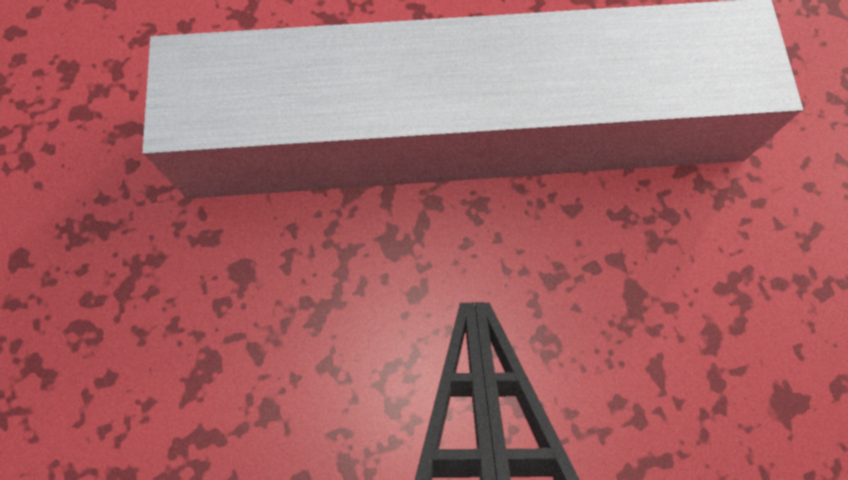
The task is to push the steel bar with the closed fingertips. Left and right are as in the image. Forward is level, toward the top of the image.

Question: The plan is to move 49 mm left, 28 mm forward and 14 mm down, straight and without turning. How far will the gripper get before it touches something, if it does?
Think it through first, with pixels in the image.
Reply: Path of the gripper's tip: (474, 309) to (286, 219)
Height above the table: 25 mm to 11 mm
Nothing is in the way.
Answer: All the way

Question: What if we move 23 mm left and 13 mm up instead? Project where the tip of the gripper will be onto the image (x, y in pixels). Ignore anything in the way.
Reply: (374, 298)

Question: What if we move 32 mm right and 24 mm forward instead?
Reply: (599, 213)
